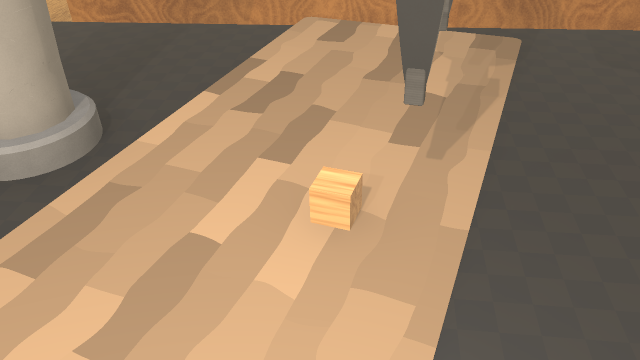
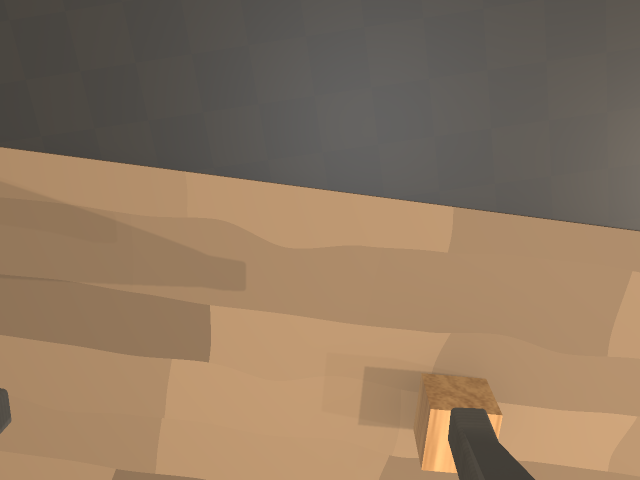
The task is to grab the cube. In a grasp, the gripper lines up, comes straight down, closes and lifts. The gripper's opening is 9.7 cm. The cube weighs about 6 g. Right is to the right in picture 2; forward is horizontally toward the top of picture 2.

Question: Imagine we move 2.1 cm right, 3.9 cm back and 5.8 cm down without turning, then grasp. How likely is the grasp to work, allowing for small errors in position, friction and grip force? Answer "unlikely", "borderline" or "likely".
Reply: unlikely

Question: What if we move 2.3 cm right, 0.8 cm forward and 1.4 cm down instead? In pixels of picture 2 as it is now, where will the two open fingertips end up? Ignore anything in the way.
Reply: (130, 346) and (538, 363)
